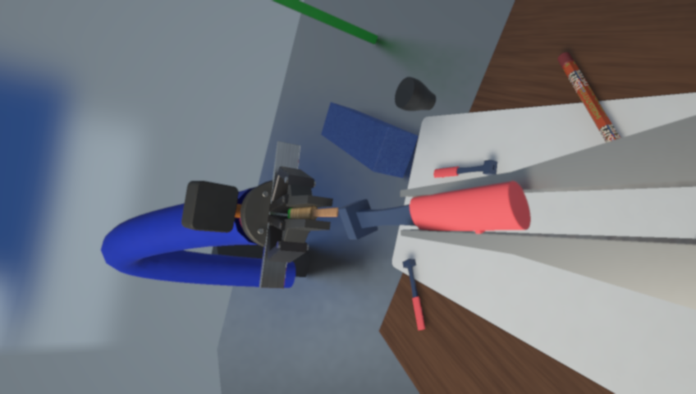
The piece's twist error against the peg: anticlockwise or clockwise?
The twist error is anticlockwise.
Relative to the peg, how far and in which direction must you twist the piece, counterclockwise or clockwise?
Twist it 28° clockwise.
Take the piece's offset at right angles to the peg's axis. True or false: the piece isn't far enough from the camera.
True
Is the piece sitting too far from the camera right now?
No
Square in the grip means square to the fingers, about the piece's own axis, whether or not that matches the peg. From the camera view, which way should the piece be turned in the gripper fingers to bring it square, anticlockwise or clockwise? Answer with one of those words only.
clockwise
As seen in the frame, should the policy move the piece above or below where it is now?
Above
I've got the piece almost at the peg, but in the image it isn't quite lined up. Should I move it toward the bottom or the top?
top
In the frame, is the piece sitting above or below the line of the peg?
Below
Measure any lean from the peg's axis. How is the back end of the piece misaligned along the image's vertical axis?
Tilted up
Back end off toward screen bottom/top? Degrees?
Toward screen top, 2°
